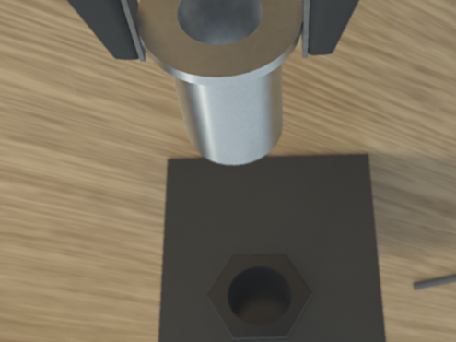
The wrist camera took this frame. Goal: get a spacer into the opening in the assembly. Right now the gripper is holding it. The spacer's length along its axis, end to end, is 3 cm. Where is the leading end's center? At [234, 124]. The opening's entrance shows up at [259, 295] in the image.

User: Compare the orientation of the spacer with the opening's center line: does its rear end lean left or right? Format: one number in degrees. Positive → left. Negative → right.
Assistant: 0.0
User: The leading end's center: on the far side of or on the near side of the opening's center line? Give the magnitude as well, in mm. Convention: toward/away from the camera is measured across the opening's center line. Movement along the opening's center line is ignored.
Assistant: 9 mm to the far side
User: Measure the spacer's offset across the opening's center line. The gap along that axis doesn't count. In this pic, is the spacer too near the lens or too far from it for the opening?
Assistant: Too far
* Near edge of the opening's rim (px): [263, 324]
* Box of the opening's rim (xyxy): [227, 266, 291, 324]
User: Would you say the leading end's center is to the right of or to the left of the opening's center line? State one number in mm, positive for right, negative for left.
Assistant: -1
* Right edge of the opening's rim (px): [291, 291]
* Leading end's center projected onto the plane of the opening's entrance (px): [253, 273]
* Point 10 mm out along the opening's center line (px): [258, 283]
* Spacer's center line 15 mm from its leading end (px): [228, 74]
